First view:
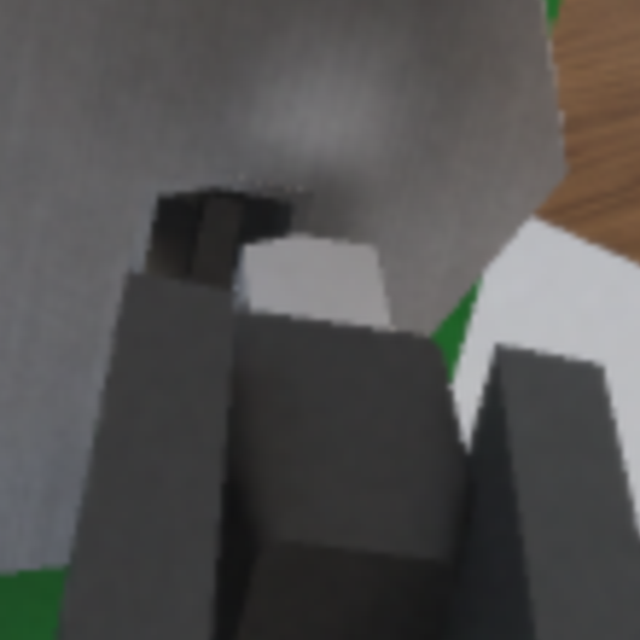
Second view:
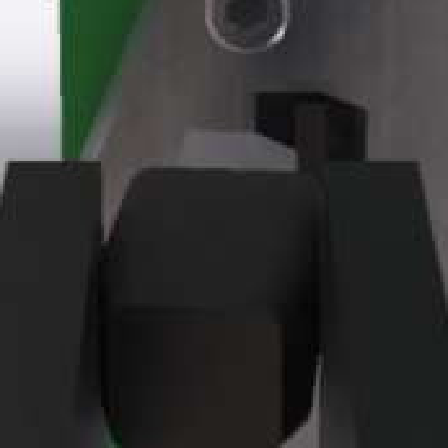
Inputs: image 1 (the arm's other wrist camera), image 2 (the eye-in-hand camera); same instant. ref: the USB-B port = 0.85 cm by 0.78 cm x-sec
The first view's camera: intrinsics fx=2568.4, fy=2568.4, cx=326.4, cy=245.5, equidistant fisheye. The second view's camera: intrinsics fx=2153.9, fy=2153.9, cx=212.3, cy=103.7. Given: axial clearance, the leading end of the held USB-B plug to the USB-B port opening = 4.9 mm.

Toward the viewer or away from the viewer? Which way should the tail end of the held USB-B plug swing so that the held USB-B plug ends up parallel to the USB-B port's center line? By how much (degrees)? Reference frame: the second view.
toward, 1°
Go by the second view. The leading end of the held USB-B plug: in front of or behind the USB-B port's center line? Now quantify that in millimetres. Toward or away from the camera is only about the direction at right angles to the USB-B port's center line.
behind, 0.6 mm
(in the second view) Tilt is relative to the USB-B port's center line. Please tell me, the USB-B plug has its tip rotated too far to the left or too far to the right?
Too far to the right.
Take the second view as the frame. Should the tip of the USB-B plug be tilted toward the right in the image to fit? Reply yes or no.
no
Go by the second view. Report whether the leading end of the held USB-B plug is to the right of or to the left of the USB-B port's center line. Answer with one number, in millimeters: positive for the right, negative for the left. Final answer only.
-4.9
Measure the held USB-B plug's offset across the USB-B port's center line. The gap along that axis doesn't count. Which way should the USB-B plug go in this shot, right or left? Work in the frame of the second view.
It should go right.
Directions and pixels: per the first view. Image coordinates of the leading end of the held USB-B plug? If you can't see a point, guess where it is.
[296, 296]
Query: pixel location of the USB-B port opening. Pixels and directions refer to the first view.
[214, 252]
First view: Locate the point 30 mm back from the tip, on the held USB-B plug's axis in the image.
[341, 620]
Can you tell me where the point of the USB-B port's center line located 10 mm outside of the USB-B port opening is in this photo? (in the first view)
[203, 343]
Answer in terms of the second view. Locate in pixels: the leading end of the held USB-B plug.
[242, 187]
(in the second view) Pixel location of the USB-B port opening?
[310, 150]
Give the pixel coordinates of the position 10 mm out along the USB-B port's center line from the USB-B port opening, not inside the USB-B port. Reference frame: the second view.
[317, 196]
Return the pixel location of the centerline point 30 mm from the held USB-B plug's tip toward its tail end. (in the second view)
[195, 378]
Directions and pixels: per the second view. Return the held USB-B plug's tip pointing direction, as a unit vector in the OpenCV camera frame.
[0.10, -0.31, 0.95]
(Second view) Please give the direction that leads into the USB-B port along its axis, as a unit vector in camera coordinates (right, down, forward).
[0.00, -0.28, 0.96]
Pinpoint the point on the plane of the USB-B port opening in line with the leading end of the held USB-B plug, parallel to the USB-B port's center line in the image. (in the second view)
[241, 164]
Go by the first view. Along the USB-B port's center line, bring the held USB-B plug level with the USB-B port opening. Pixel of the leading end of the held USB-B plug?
[299, 253]
